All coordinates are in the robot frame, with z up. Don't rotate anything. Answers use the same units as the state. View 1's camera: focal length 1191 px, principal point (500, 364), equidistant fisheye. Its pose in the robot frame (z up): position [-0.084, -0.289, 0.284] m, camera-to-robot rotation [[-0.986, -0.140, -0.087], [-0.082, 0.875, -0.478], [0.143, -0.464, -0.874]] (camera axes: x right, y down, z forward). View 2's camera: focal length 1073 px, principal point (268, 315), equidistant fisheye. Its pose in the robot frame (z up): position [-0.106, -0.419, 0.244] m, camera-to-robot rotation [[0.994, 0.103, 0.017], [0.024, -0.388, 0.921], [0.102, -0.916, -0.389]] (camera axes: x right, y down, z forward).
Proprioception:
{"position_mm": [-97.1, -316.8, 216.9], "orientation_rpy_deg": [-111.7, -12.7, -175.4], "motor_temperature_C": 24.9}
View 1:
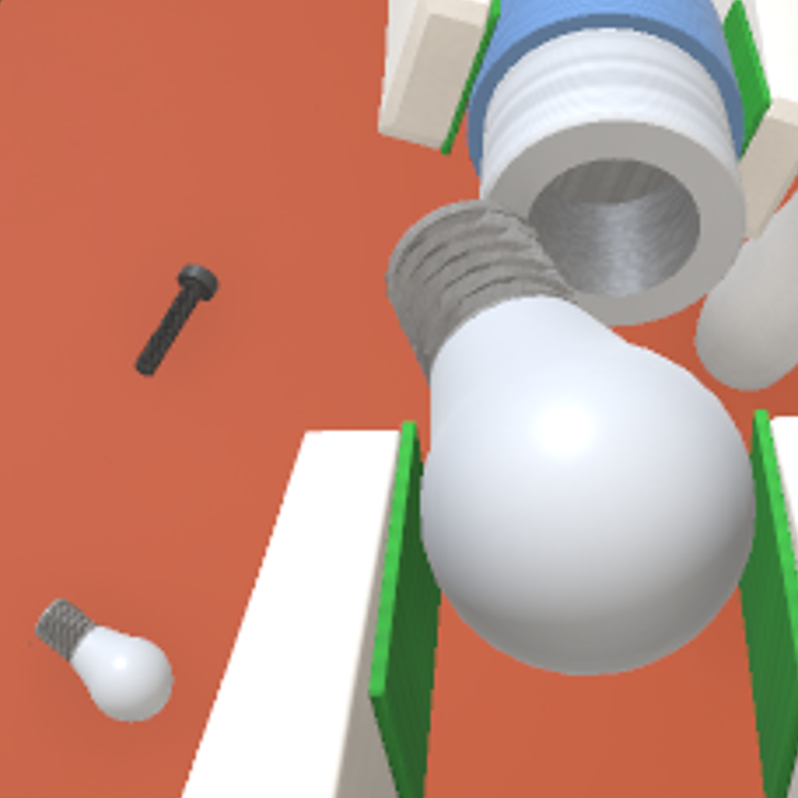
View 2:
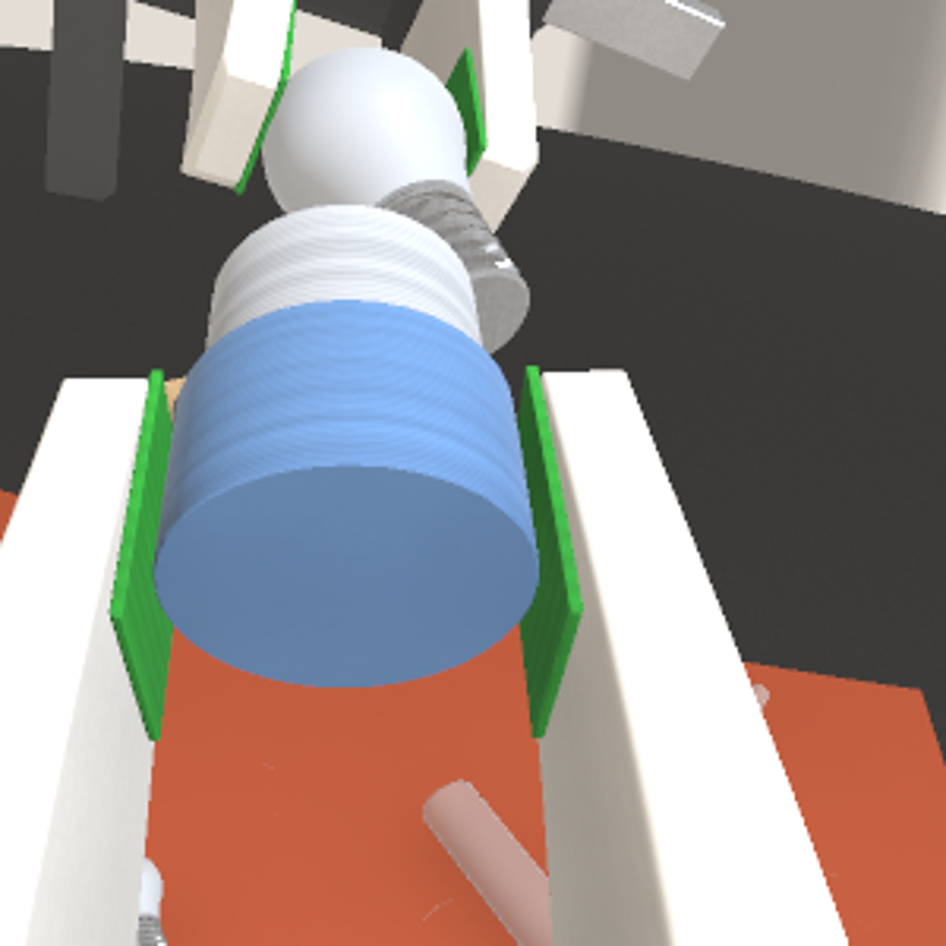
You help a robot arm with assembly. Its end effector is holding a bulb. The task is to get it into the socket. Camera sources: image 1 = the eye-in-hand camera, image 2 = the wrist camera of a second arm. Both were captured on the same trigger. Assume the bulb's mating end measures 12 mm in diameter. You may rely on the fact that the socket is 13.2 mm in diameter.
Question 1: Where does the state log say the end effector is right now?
[-97.1, -316.8, 216.9]
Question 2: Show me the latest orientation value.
[-111.7, -12.7, -175.4]
